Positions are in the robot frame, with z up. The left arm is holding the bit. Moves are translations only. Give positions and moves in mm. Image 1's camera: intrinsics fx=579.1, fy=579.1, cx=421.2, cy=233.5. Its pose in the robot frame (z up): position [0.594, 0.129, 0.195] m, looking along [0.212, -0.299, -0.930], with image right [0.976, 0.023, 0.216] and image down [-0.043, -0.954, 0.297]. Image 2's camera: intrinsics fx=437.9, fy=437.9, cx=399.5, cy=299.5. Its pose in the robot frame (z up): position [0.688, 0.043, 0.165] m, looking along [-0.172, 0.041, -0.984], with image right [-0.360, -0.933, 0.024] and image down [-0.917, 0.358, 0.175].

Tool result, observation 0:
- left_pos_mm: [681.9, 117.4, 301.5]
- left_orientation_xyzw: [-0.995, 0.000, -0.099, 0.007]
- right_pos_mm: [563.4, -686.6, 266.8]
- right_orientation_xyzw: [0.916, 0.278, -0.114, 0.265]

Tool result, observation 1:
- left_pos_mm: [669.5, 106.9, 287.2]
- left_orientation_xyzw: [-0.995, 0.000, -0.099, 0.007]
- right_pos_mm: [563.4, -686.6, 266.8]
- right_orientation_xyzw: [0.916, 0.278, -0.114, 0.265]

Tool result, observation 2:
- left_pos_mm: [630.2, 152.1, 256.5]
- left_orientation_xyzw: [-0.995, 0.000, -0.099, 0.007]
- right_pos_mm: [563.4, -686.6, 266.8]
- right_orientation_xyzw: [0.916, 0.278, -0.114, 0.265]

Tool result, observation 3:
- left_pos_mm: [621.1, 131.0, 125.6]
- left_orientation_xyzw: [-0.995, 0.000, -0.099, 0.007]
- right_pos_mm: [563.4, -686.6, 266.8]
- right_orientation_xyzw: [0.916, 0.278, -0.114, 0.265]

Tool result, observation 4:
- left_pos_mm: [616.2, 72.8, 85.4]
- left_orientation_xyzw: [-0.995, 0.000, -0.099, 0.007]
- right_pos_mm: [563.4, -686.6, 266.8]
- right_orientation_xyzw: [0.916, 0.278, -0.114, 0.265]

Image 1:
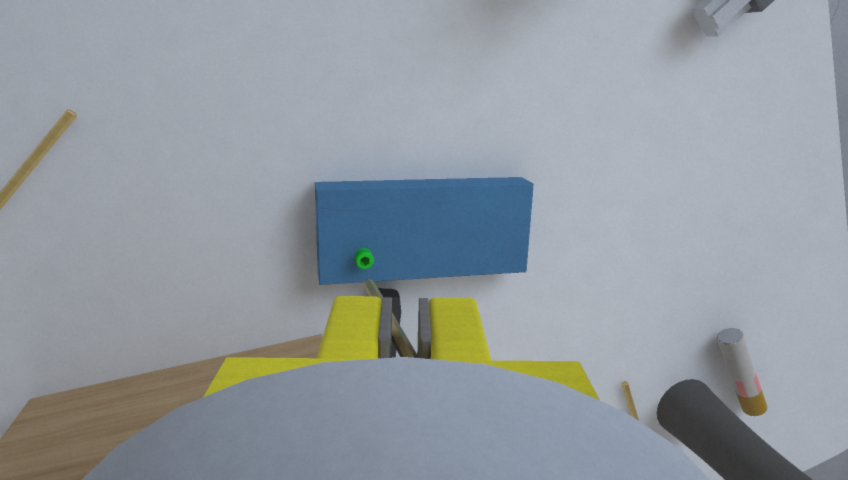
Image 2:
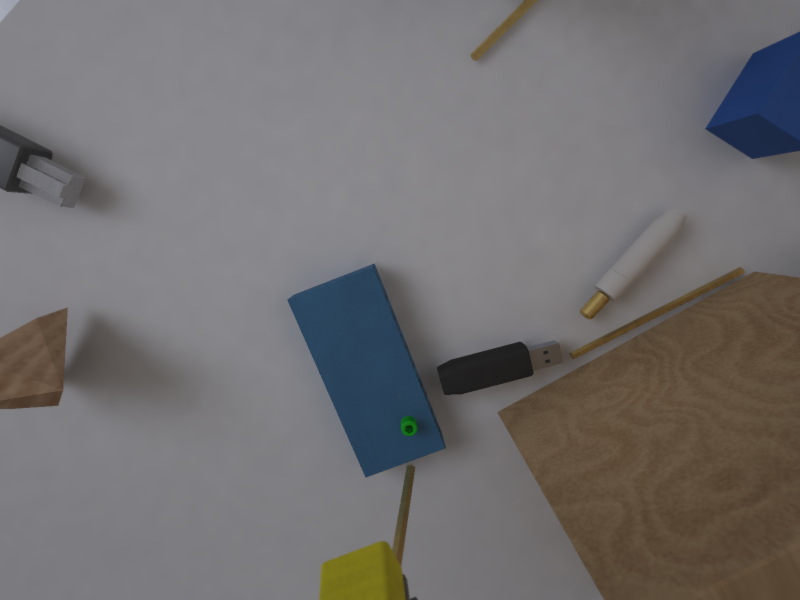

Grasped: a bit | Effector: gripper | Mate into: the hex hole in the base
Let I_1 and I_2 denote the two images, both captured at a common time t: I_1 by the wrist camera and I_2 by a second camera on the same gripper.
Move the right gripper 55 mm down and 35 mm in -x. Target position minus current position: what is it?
[-35.0, 0.0, -55.0]

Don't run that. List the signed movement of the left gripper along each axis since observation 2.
[-14.0, -79.3, -171.1]

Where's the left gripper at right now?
[616.2, 72.8, 85.4]

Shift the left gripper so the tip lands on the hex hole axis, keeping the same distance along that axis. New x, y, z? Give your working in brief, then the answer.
Now at [616.2, 72.8, 85.4]
Move by [1.7, -1.3, 0.0]
x: 616.2 + 1.7 = 617.9
y: 72.8 - 1.3 = 71.5
z: 85.4 + 0.0 = 85.4
Answer: [617.9, 71.5, 85.4]
